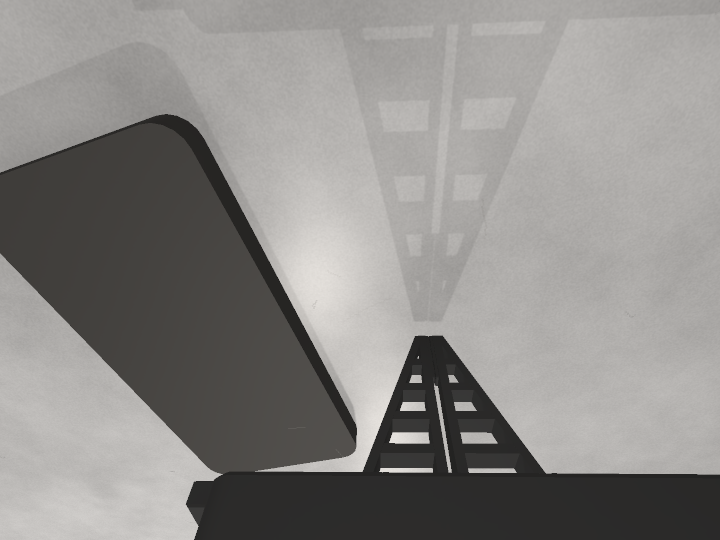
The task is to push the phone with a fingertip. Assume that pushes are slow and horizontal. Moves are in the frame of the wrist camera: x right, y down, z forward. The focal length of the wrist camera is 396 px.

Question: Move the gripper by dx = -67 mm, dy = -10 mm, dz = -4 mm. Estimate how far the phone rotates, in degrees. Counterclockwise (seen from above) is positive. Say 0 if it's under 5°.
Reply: 15

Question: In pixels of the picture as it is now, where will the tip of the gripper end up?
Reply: [238, 314]

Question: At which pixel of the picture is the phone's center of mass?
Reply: [206, 346]

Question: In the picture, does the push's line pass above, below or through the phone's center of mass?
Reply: Above it
